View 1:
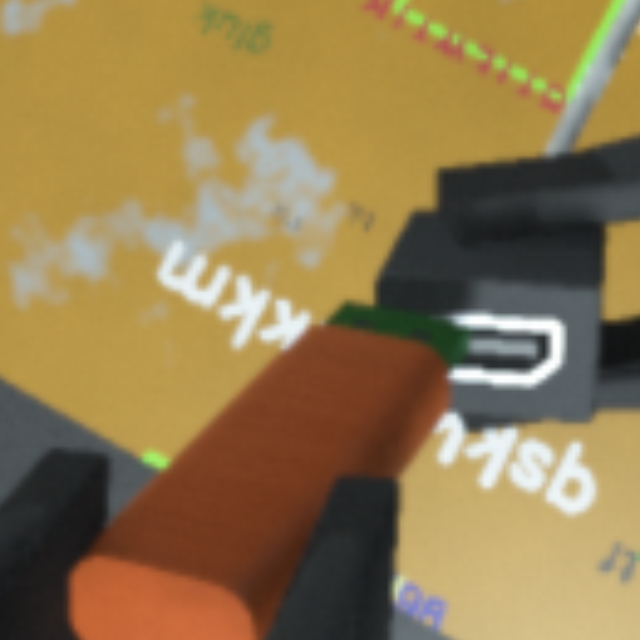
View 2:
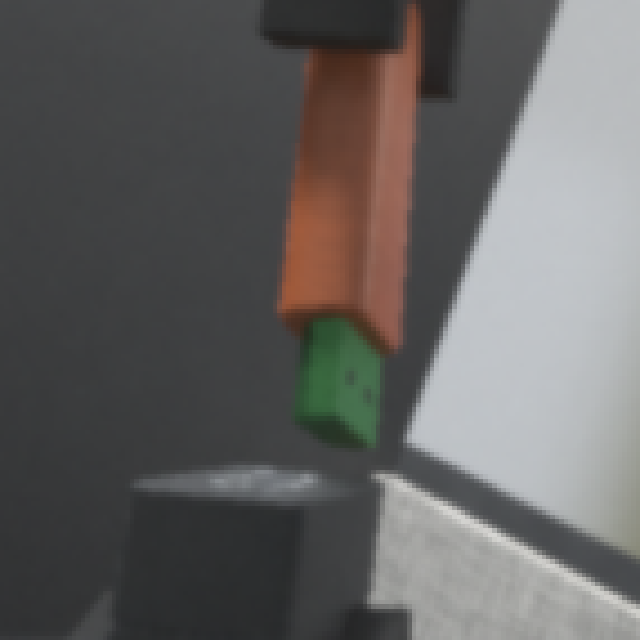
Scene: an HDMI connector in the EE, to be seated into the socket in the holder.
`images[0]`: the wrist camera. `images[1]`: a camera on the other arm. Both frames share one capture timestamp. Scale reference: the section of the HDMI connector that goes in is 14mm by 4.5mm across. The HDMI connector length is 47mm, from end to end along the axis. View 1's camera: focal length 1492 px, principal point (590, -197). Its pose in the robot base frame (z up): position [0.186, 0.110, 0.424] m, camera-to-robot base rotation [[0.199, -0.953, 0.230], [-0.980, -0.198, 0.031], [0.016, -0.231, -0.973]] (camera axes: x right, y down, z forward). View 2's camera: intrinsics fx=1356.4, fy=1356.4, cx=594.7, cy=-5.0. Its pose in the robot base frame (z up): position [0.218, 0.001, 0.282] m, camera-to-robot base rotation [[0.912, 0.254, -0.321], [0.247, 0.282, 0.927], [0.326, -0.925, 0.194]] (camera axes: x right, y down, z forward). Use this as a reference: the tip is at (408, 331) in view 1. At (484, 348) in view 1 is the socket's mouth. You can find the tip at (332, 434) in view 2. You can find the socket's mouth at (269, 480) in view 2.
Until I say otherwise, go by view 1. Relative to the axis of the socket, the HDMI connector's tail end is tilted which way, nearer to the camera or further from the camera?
further

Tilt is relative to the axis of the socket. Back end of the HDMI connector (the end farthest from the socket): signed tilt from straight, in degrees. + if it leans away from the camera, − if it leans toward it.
10.0°

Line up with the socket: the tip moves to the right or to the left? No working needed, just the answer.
right

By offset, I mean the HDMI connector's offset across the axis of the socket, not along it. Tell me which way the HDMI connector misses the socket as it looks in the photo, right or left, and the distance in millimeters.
Left, 8.2 millimeters

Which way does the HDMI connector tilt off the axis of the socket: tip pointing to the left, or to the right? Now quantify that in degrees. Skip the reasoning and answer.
11.1° right
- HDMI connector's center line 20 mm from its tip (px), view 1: (322, 431)
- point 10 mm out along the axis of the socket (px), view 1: (473, 387)
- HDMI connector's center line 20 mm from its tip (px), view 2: (350, 228)
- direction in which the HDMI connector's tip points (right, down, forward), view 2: [0.00, 0.87, -0.50]
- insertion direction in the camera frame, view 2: [-0.08, 0.96, -0.27]
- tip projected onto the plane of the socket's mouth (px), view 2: (326, 478)
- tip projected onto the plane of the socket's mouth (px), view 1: (413, 317)

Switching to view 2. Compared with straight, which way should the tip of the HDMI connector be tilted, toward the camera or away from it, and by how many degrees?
Away from the camera, 14.8°

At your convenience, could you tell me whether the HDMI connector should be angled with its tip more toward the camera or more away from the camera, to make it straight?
Away
